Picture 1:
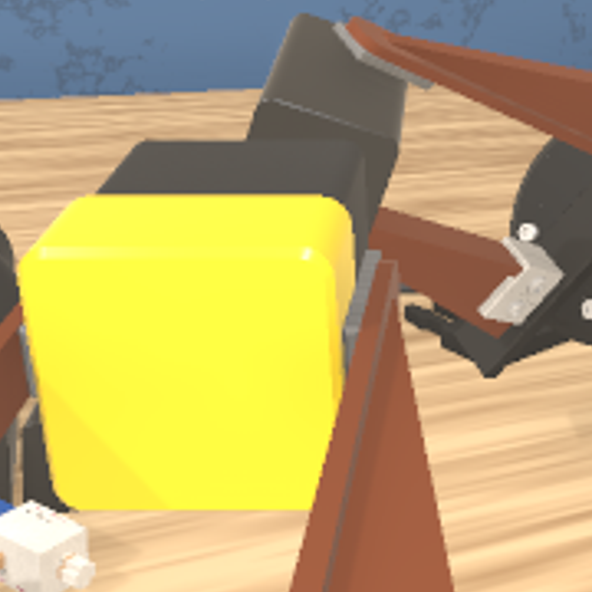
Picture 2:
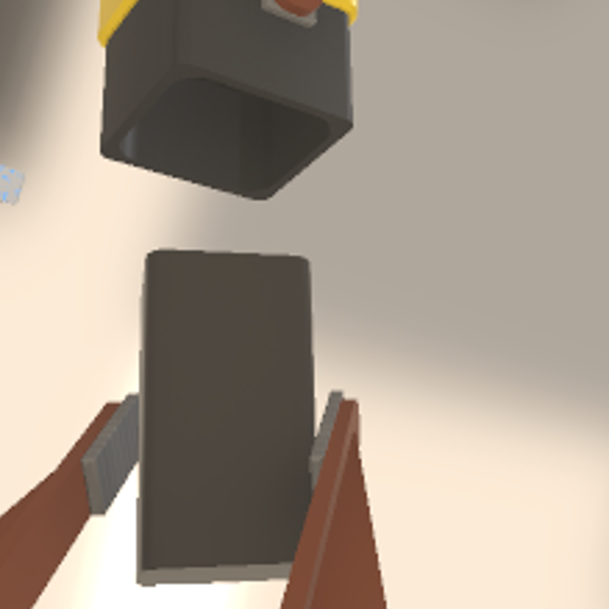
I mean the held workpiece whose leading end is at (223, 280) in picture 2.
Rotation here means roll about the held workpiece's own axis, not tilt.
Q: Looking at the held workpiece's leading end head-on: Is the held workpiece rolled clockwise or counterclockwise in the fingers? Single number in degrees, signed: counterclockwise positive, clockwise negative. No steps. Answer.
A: 20
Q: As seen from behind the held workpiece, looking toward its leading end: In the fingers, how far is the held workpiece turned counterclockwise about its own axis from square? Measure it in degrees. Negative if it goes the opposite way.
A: -20
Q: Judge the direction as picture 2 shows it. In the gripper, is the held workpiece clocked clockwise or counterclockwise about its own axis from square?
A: Clockwise
